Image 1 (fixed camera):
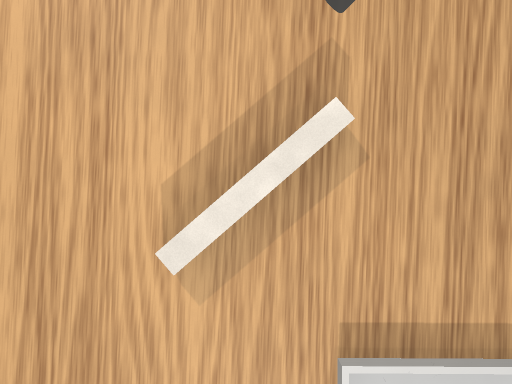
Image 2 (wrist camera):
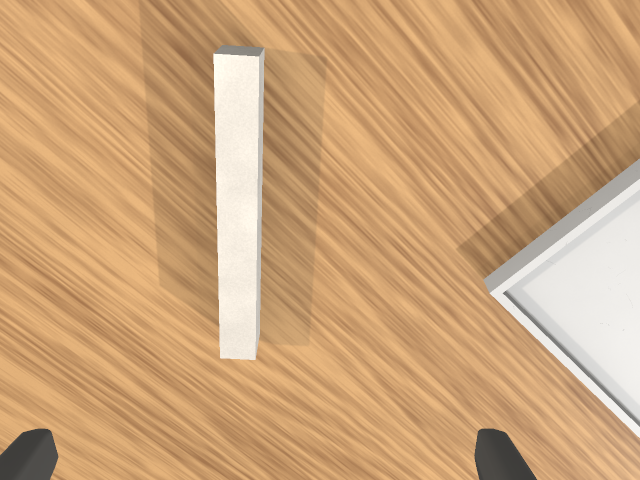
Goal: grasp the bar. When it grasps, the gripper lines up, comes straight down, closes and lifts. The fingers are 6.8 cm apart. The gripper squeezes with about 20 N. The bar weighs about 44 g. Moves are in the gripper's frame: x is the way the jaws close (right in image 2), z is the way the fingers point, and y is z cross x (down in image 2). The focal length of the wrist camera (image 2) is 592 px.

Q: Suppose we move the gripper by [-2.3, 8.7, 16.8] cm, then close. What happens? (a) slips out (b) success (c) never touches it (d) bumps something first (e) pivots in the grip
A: b

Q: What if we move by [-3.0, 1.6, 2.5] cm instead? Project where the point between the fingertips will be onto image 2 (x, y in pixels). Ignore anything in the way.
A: [135, 411]

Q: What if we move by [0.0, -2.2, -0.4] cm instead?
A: [254, 345]
